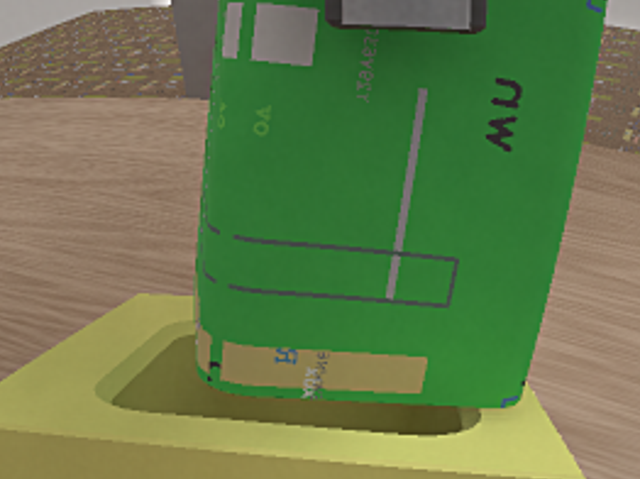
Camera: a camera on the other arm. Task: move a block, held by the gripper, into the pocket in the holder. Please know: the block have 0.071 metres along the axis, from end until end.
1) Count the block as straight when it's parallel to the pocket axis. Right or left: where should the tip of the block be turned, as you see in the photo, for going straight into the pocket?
right

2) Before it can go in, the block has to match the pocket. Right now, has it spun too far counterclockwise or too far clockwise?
counterclockwise

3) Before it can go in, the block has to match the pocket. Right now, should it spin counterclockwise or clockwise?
clockwise

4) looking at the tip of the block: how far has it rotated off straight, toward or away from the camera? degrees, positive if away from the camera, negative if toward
+8°

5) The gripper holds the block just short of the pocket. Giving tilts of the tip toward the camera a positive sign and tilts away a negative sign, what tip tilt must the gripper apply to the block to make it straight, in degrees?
+8°

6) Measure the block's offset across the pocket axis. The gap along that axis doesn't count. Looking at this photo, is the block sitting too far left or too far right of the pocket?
It's sitting too far right.
